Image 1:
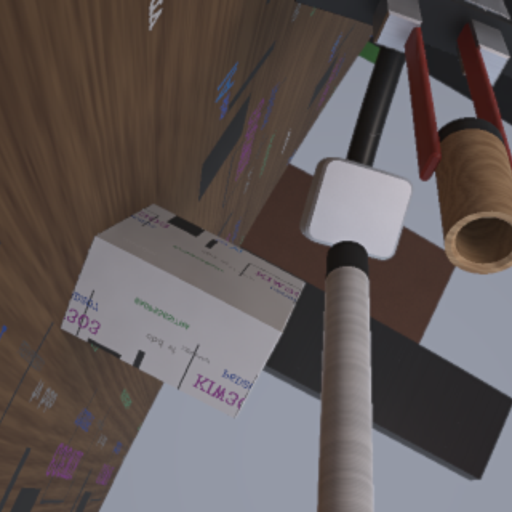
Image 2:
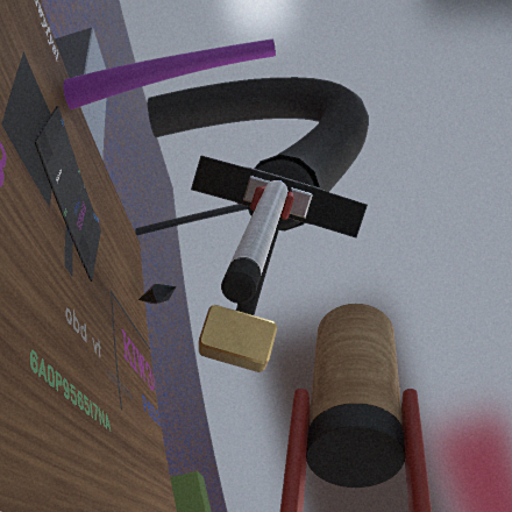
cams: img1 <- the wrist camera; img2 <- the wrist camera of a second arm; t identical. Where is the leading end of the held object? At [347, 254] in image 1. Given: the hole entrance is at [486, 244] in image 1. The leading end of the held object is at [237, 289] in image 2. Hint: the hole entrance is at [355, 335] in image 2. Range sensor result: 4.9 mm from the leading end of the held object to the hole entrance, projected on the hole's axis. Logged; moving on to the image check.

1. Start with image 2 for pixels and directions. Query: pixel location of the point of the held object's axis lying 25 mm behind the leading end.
[251, 253]
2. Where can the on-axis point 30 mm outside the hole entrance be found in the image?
[355, 280]
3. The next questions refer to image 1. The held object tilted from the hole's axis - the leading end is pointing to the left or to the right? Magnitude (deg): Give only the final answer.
1° left
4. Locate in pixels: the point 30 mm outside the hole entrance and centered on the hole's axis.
[501, 331]
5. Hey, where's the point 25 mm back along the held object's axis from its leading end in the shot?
[346, 322]
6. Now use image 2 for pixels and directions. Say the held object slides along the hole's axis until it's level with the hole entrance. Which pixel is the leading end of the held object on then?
[234, 299]
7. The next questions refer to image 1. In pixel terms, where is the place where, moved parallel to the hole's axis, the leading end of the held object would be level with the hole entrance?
[347, 241]
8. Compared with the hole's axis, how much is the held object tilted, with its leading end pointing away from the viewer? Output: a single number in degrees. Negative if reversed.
5
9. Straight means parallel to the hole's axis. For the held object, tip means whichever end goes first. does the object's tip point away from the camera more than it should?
yes
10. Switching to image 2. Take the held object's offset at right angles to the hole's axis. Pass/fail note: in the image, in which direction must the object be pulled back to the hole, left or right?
Right
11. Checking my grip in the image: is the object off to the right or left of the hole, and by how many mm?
Left, 35.2 mm
